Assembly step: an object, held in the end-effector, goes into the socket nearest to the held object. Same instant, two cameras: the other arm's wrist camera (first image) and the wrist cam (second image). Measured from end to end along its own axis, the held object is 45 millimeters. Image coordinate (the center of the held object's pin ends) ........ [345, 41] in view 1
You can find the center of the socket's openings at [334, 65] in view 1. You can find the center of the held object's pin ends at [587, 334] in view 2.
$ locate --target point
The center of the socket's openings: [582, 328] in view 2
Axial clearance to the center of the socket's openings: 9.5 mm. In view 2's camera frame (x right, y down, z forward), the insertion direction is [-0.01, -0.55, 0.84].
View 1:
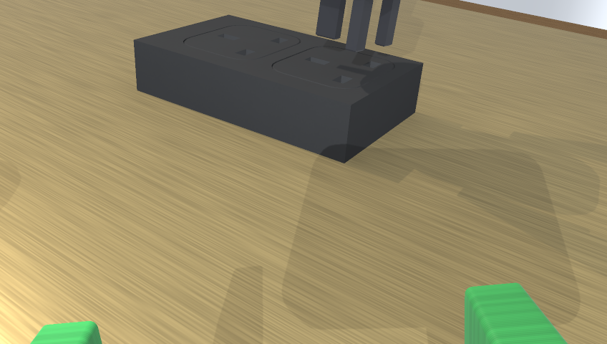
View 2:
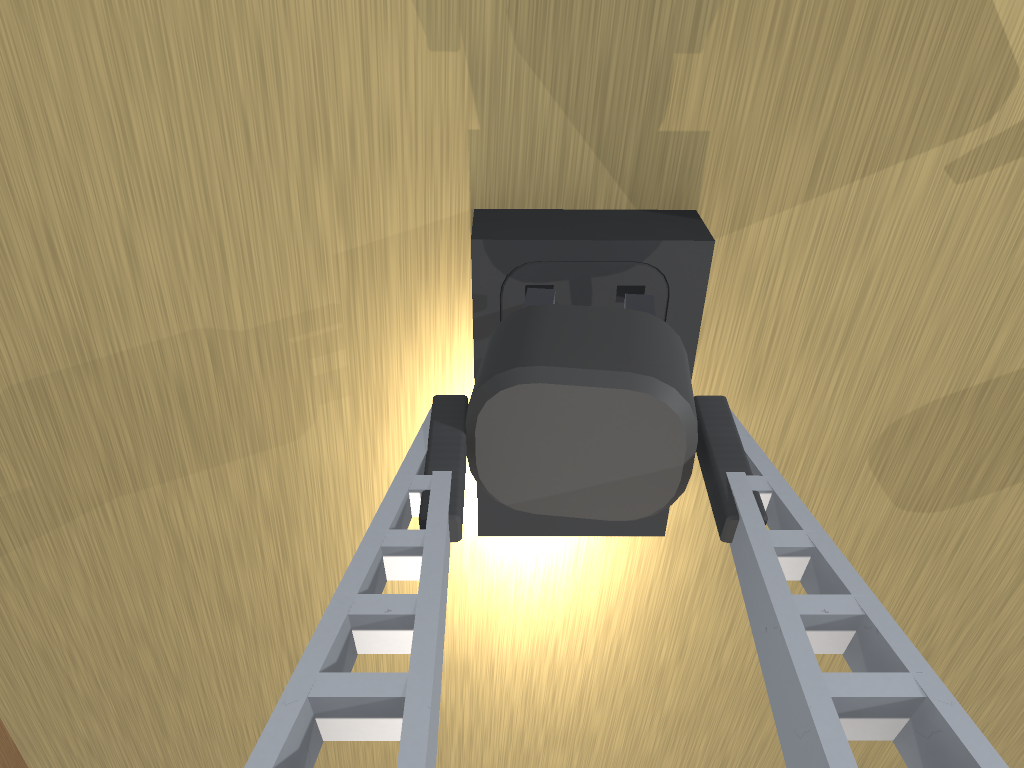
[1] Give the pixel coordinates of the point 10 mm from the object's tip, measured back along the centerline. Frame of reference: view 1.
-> [350, 12]

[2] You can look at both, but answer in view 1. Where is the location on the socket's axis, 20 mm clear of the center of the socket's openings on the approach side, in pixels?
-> [340, 10]

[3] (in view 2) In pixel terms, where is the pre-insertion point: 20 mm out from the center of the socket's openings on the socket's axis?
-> [590, 371]

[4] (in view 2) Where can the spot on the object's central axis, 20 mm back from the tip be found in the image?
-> [583, 381]

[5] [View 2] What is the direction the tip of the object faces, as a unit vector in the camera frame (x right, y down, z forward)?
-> [0.12, -0.54, 0.83]

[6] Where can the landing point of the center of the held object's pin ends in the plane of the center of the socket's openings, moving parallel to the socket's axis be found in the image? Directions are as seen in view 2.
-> [583, 315]

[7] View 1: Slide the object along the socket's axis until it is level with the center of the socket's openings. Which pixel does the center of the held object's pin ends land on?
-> [343, 67]

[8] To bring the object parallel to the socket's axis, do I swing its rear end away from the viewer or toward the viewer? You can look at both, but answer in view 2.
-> Away

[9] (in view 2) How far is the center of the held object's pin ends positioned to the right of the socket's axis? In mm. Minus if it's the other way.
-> +1

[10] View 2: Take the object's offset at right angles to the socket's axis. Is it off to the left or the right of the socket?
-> right

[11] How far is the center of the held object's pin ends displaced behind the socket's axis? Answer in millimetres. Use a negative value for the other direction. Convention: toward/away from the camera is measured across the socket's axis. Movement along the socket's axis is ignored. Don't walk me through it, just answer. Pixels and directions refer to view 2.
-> -3

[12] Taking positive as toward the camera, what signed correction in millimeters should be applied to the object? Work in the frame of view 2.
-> -3 mm

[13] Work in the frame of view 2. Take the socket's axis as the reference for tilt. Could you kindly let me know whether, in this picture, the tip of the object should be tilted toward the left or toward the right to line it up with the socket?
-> The tip should be tilted toward the left.

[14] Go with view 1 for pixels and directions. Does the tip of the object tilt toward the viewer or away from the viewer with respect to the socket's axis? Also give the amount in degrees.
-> 6° toward
